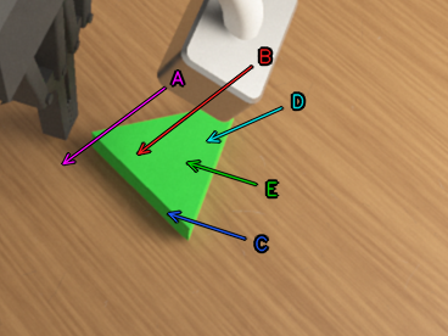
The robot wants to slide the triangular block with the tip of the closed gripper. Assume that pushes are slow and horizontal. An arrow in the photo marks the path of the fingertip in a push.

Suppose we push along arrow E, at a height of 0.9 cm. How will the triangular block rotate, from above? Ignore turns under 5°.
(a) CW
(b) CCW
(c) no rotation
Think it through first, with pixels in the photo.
The push goes from (256, 184) to (188, 163).
In the photo, it goes mostly left.
The center of mass is at (172, 159).
The push's line passes through the center of mass.
Pushing left, through the center of mass, slides it with almost no turn.
Answer: c
